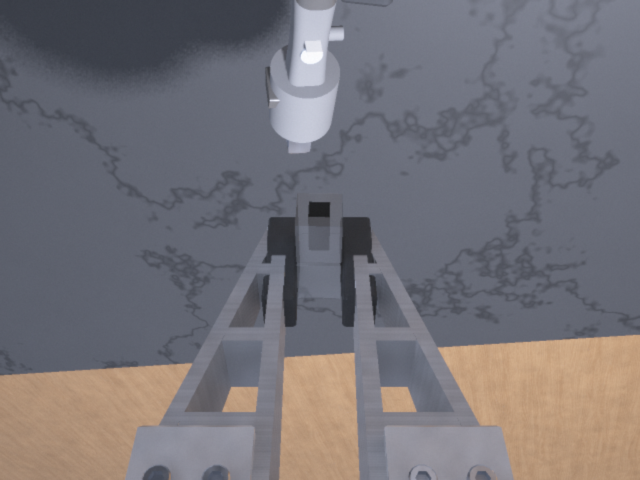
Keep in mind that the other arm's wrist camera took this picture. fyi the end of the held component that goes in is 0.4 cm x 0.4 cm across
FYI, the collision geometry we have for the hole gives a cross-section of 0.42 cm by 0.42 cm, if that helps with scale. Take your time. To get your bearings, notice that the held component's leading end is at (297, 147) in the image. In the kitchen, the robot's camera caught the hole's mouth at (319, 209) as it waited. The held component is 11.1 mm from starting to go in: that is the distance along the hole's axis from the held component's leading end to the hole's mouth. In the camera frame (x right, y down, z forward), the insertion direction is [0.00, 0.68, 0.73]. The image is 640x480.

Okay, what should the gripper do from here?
Swing the held component's rear end 5 degrees left and 17 degrees away from the camera, pivoting on its tip. Twist it 10 degrees clockwise, as seen from its rear end. Shift the held component 4.0 mm right and 5.5 mm toward the camera. Then guide it straight in.
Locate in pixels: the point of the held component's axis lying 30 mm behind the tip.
(309, 28)
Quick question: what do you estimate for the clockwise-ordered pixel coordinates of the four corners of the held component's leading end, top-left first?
(289, 142), (303, 141), (305, 152), (291, 153)
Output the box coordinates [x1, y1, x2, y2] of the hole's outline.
[308, 201, 330, 217]
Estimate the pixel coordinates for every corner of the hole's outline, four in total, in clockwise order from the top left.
(308, 201), (330, 202), (330, 217), (308, 216)
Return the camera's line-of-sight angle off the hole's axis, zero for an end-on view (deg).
45 degrees
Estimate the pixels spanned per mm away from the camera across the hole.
3.6
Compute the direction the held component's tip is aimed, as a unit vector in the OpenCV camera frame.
[-0.09, 0.44, 0.89]
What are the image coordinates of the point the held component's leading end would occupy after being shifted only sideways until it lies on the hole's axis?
(319, 166)
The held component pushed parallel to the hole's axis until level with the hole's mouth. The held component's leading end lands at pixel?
(298, 190)
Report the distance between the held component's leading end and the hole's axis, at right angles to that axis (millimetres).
6.8 mm
